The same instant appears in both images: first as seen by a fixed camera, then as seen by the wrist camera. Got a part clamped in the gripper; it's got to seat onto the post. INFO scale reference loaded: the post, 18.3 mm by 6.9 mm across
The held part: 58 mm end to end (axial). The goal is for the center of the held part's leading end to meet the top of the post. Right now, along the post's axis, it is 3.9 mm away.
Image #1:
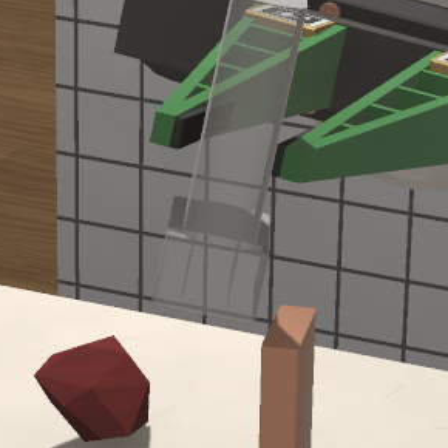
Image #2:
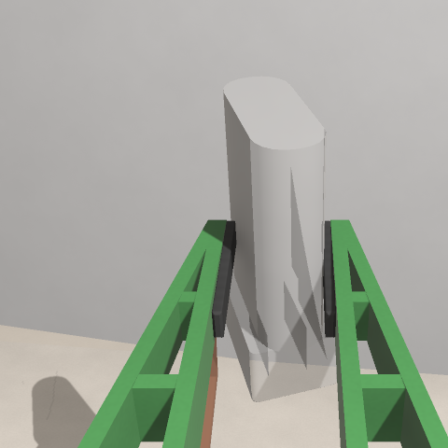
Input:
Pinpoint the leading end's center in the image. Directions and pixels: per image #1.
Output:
(205, 292)

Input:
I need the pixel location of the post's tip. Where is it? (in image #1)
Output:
(289, 326)

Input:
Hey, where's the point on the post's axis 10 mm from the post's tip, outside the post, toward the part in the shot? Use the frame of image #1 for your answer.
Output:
(290, 277)

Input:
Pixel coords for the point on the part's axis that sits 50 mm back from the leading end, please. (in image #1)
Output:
(261, 33)

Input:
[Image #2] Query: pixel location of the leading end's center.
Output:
(276, 346)

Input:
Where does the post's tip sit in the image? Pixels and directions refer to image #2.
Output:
(201, 352)

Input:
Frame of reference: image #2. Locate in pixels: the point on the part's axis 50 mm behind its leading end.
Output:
(272, 148)

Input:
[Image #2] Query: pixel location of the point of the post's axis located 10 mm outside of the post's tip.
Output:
(205, 313)

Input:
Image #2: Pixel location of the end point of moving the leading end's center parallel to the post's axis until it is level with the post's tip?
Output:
(274, 361)

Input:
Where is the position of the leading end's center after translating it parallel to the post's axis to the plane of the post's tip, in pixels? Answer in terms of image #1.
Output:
(205, 312)

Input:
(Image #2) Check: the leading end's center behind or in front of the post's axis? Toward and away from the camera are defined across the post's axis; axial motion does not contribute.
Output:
in front

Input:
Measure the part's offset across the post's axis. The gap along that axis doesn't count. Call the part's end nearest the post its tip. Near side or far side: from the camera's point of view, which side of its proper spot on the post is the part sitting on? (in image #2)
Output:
Near side

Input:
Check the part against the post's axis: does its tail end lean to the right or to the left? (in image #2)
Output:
left

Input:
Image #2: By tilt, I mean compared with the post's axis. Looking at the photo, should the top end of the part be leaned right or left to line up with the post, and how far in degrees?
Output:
Right, 7.4°

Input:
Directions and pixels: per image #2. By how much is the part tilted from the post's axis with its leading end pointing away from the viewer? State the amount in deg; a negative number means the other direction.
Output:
11.3

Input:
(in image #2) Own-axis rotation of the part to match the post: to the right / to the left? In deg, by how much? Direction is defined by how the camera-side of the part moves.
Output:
left, 10.5°

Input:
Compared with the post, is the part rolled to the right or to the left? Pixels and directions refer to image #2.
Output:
right

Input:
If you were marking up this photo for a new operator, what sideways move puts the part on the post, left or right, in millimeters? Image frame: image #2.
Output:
Left, 16.7 mm

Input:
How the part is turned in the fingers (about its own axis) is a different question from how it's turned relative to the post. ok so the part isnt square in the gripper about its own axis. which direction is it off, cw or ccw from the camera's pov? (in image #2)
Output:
ccw

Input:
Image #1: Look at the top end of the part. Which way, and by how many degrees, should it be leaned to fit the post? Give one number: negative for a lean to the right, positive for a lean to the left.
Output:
+10.6°

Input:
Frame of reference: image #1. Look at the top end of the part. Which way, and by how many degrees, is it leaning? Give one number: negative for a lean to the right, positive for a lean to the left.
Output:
-10.6°

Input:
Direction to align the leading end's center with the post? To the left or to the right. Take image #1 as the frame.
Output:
right

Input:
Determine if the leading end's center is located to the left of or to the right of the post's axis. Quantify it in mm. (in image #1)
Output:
left, 15.6 mm

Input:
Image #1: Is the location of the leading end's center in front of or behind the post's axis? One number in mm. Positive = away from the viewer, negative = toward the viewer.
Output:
5.9

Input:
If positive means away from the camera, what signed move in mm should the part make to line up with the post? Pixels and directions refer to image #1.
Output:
-5.9 mm
